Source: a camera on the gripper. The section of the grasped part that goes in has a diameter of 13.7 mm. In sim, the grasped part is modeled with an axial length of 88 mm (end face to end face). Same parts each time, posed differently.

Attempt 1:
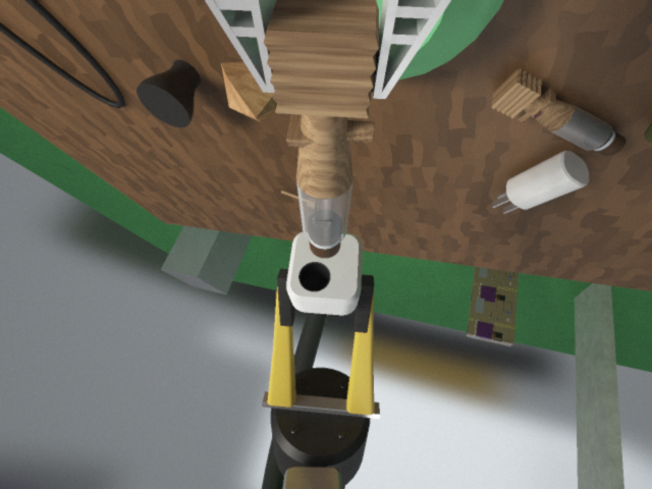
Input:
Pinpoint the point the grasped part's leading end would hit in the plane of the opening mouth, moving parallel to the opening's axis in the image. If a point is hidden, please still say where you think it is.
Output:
[325, 263]

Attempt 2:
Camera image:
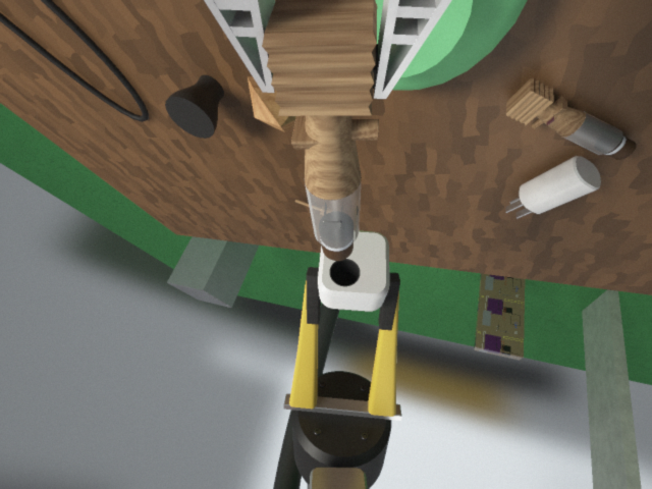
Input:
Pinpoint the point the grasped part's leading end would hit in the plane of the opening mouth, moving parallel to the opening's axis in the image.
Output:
[337, 272]

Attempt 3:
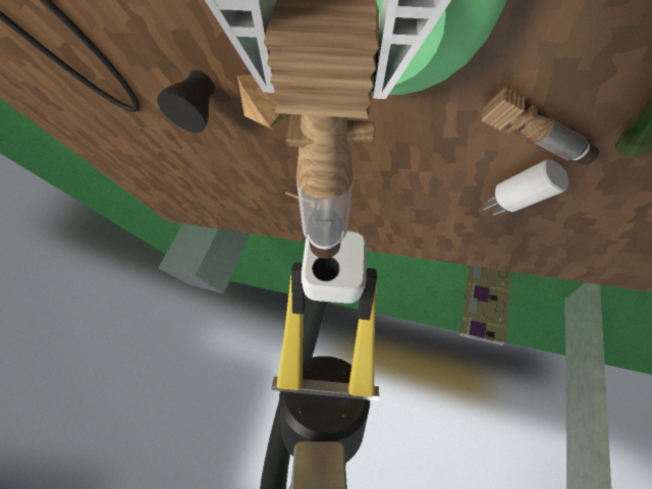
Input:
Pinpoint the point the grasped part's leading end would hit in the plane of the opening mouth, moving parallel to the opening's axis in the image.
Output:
[325, 277]

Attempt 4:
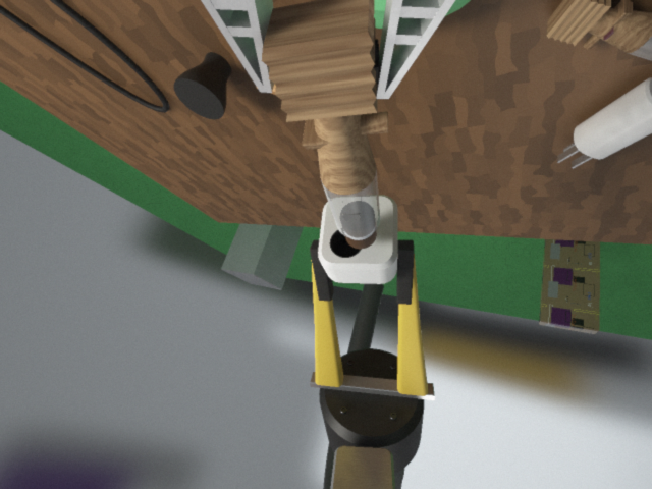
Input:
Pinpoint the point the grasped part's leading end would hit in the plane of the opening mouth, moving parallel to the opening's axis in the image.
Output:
[362, 240]

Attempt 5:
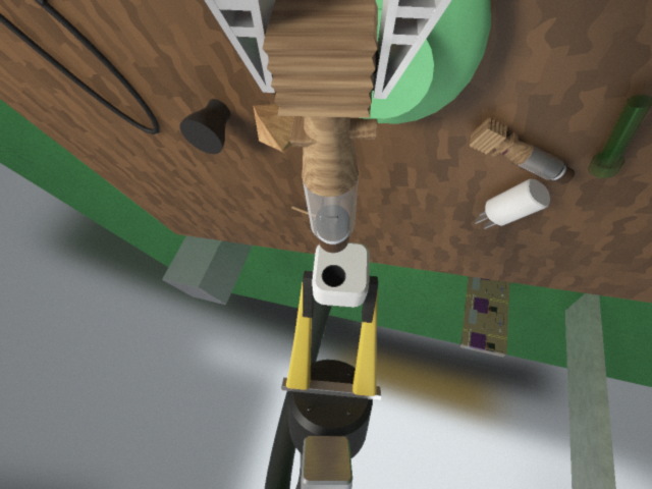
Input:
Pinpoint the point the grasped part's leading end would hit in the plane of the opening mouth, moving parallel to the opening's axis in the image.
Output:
[331, 290]

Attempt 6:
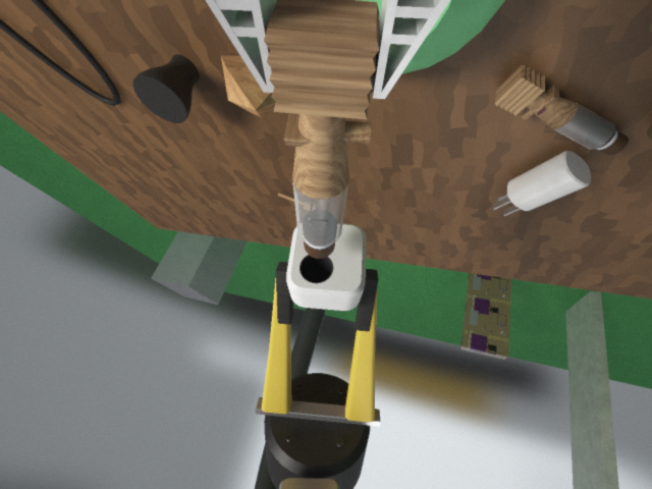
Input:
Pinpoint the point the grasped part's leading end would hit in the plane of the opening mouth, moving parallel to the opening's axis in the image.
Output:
[319, 257]

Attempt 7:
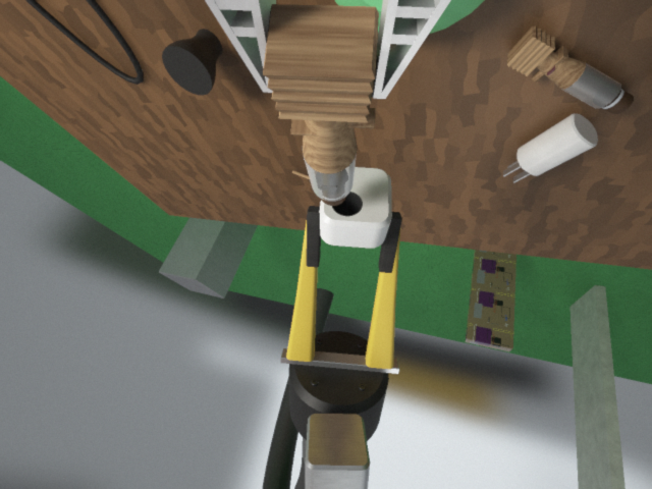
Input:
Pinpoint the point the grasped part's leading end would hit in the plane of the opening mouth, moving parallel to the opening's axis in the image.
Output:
[332, 207]

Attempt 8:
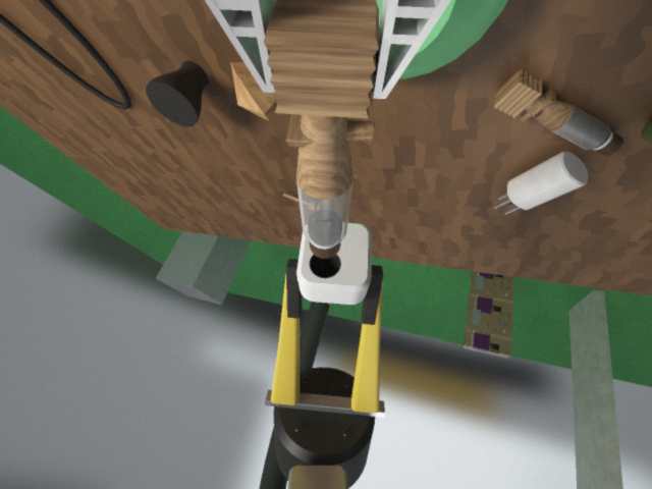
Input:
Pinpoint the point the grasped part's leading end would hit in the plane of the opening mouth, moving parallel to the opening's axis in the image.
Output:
[325, 263]
